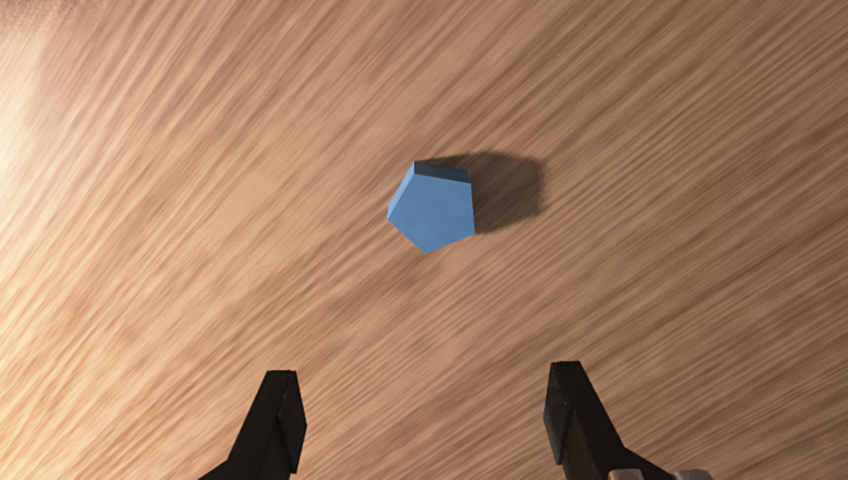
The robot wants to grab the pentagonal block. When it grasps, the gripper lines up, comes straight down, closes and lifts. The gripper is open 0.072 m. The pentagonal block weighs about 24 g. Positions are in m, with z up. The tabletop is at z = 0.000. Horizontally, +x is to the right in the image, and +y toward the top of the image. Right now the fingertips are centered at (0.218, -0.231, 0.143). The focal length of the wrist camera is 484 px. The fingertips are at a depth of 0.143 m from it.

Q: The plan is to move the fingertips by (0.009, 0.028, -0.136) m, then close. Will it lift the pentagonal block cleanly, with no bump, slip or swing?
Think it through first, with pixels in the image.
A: Open fingertips: (366, 152) and (507, 148)
Their height above the table: 0.007 m
Way in: clear.
The fingers overlap it by 0.011 m from their tips.
They meet a corner or a slope.
That's too steep for friction to hold.
Answer: No.

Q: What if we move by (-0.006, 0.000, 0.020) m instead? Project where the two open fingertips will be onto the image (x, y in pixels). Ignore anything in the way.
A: (263, 457) and (541, 448)
